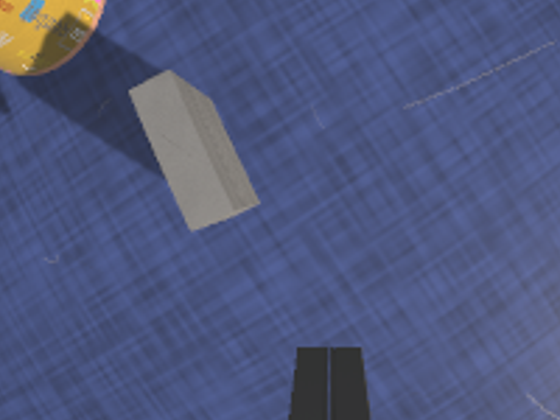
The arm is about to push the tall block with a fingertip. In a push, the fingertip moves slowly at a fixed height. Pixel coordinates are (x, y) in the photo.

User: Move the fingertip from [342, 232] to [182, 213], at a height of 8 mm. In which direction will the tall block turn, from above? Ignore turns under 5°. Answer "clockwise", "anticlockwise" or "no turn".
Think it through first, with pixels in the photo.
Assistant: In the photo, it goes mostly left.
The center of mass is at [202, 154]. Projected to the push's height, it's at [215, 157].
The push's line passes below the center of mass.
Pushing left, below the center of mass, turns it clockwise.
Answer: clockwise
